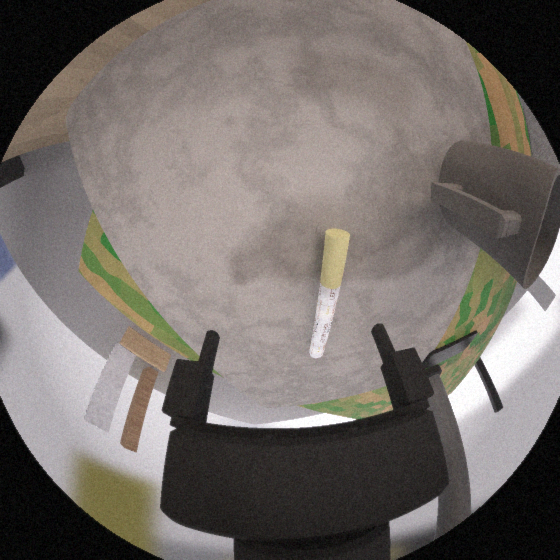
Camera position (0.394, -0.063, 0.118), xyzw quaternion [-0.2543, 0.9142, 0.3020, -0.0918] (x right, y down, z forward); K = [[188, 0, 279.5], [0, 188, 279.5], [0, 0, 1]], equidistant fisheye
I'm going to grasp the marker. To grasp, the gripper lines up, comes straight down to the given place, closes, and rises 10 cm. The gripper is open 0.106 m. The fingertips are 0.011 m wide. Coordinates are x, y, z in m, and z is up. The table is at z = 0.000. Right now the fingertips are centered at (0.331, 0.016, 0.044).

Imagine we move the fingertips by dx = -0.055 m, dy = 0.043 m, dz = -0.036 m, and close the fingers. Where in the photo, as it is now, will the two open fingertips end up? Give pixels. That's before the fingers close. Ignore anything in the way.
(264, 344) and (360, 338)

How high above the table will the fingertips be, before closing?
0.007 m

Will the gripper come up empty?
No
